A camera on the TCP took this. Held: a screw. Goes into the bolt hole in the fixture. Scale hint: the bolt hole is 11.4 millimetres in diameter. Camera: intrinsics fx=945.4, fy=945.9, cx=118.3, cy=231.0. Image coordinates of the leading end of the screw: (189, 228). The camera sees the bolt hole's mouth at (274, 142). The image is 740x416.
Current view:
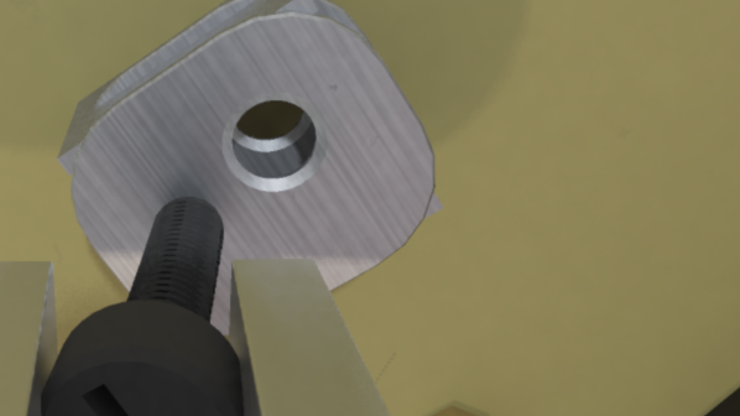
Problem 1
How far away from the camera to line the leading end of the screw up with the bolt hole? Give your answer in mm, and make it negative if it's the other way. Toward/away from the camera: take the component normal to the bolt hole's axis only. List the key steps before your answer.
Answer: Leading end at (189, 228), bolt hole at (274, 142)
Gap along the axis ≈ 2.9 mm
Pushed straight in, it lands at (189, 220)
Its miss has a component of 69.4 px farther from the camera
Scale that way ≈ 6.71 px/mm
Offset = 69.4 / 6.71 = 10.3 mm
Answer: -10.3
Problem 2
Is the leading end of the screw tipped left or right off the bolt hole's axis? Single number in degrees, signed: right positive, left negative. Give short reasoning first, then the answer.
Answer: Leading end at (189, 228)
30 mm back along its center line: (162, 332)
If it were straight, that would be at (186, 343)
The difference has a component of 22.5 px left
At about 9.1 px/mm, that's 22.5 / 9.1 = 2.5 mm
Its rear end leans asin(2.5 / 30) = 5° that way, so its leading end points right
Answer: 5
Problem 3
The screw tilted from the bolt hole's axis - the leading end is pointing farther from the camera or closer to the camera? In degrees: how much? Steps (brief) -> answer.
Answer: Leading end at (189, 228)
30 mm back along its center line: (162, 332)
If it were straight, that would be at (186, 343)
The difference has a component of 12.3 px closer to the camera
At about 7.85 px/mm, that's 12.3 / 7.85 = 1.6 mm
Its rear end leans asin(1.6 / 30) = 3° that way, so its leading end points farther from the camera
Answer: 3° farther
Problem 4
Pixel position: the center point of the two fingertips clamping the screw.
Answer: (142, 331)
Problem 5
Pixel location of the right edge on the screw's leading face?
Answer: (223, 226)
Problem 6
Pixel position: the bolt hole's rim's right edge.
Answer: (317, 138)
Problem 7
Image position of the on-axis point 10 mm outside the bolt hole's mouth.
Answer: (280, 170)
